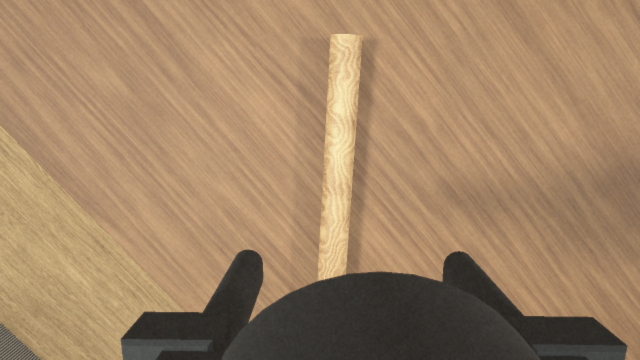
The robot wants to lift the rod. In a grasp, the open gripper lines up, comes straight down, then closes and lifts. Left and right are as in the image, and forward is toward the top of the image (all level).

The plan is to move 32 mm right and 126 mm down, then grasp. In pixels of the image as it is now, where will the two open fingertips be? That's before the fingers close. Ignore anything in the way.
(337, 193) and (436, 194)

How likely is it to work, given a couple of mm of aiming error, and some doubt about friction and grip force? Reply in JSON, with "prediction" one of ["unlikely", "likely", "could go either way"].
{"prediction": "unlikely"}

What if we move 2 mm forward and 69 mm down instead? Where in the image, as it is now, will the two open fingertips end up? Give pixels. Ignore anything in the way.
(283, 213) and (406, 214)

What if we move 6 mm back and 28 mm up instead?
(250, 321) and (465, 324)

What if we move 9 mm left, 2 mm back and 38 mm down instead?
(258, 239) and (400, 240)

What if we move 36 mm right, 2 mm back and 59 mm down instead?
(347, 225) and (476, 226)

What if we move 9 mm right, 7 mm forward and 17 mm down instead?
(289, 237) and (451, 238)

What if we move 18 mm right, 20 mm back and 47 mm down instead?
(313, 265) and (447, 266)

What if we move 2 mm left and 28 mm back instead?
(261, 332) and (433, 334)

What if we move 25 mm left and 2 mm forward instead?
(201, 264) and (378, 266)
